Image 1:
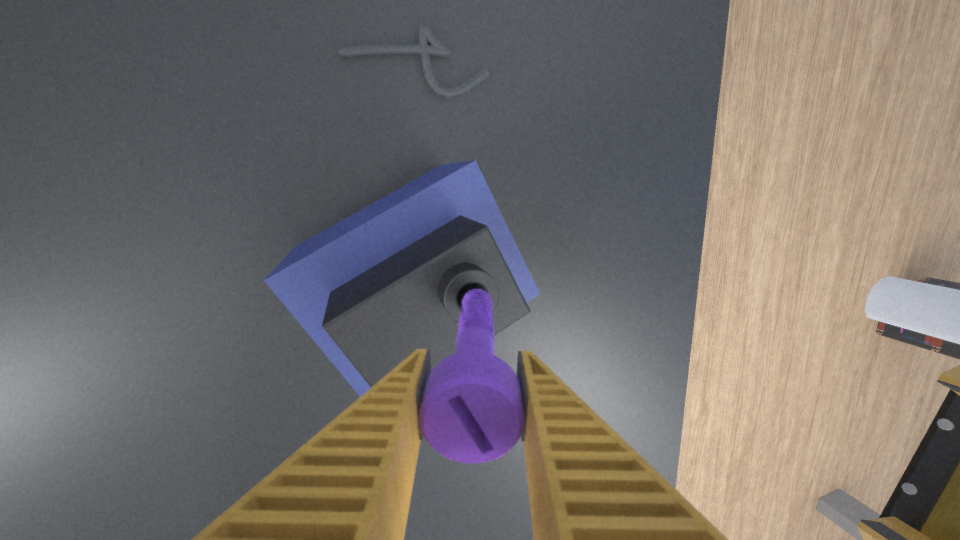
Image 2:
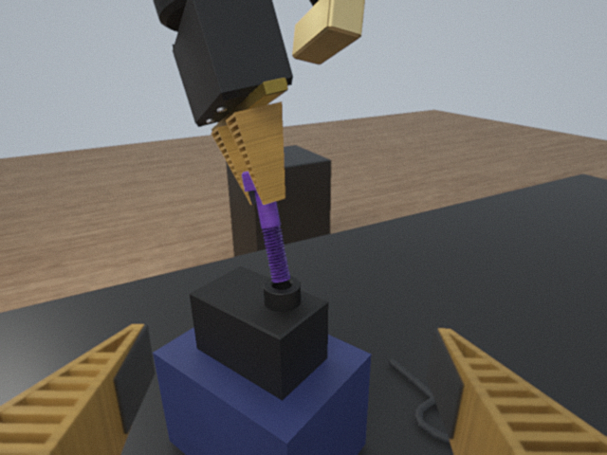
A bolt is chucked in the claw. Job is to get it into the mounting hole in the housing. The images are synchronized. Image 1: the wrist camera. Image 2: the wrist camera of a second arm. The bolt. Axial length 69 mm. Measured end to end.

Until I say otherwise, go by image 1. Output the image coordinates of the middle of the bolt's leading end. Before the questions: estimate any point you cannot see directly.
(477, 302)
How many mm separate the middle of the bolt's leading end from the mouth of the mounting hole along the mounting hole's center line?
4 mm
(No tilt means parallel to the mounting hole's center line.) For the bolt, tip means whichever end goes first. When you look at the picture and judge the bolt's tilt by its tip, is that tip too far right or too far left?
The tip is too far right.
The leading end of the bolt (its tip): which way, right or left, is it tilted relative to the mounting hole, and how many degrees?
Right, 19°
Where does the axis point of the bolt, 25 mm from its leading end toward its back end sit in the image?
(475, 331)
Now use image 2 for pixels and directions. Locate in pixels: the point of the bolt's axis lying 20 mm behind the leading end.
(275, 248)
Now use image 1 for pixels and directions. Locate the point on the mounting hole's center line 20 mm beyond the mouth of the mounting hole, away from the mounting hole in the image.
(488, 315)
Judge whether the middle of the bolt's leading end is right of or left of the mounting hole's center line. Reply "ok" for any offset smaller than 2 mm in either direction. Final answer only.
ok
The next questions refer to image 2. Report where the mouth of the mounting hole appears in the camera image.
(281, 284)
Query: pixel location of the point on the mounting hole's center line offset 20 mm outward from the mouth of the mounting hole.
(280, 255)
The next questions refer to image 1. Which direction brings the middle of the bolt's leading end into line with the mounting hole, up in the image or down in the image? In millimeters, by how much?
Up, 1 mm
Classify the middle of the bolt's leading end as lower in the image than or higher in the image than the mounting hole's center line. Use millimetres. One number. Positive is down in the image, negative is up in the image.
1
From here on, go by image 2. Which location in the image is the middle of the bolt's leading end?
(281, 279)
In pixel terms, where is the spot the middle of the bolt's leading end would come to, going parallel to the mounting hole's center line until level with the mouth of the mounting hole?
(281, 284)
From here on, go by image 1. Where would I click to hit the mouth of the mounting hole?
(472, 297)
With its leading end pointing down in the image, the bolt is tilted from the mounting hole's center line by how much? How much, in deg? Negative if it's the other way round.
-2
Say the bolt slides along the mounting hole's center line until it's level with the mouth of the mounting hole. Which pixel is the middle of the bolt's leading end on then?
(474, 299)
